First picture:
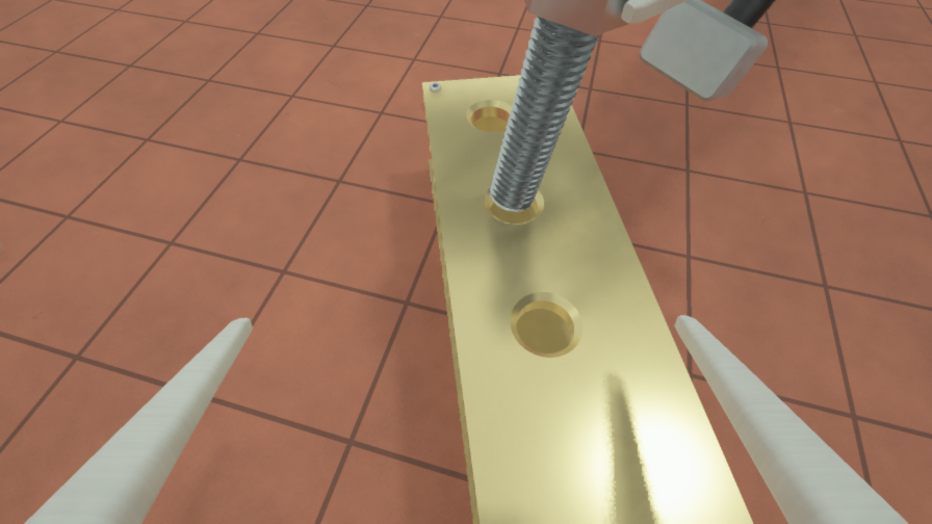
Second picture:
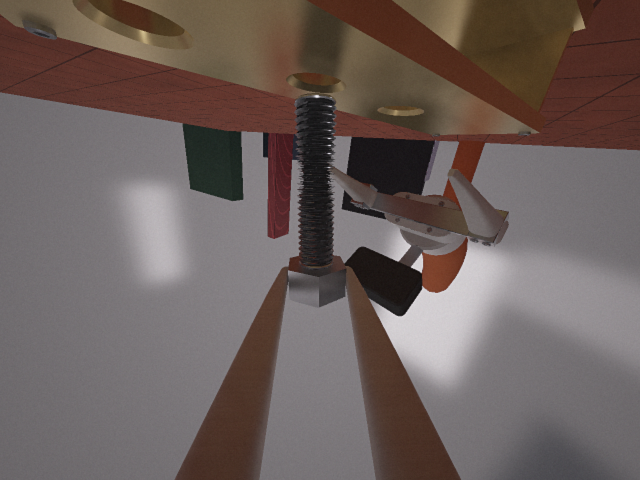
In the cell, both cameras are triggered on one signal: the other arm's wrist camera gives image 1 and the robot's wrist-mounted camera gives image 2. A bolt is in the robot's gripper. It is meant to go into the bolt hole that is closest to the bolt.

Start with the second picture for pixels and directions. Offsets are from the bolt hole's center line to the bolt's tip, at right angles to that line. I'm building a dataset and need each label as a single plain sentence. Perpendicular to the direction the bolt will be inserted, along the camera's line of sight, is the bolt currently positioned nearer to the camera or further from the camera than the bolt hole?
It is positioned further from the camera.
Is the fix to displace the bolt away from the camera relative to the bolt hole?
No
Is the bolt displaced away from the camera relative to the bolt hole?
Yes
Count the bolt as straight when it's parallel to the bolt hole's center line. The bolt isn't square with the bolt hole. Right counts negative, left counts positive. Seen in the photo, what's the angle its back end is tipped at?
-5°
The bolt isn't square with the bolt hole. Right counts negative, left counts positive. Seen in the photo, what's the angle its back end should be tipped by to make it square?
5°
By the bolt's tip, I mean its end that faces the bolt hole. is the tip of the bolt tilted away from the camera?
yes
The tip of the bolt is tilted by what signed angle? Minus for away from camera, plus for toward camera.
-5°
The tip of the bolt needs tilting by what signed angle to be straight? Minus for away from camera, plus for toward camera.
+5°
